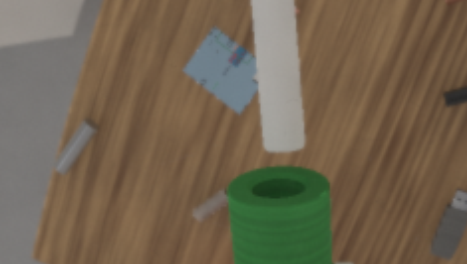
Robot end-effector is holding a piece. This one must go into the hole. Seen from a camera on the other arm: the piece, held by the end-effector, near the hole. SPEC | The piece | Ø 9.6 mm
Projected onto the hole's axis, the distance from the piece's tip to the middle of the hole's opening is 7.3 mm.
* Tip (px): (284, 148)
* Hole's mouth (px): (278, 184)
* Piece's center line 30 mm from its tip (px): (274, 17)
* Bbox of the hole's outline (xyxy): [251, 174, 305, 196]
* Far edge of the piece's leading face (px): (284, 144)
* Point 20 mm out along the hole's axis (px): (273, 100)
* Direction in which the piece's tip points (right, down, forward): [0.07, 0.99, 0.13]
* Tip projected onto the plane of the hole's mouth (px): (286, 177)
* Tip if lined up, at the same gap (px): (276, 154)
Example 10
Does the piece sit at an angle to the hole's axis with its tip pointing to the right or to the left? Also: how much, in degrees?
Right, 2 degrees
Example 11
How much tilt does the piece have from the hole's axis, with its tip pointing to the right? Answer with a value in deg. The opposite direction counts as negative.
+2
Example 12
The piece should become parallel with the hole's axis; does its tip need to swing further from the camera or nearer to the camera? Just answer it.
Further
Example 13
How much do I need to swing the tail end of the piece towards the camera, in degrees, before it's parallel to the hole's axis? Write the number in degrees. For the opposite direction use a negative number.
+10
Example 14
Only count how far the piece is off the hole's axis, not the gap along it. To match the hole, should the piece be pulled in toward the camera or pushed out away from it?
Pulled in
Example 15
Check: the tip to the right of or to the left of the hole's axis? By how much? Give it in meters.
Right, 0.0020 m
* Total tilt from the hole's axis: 10 degrees
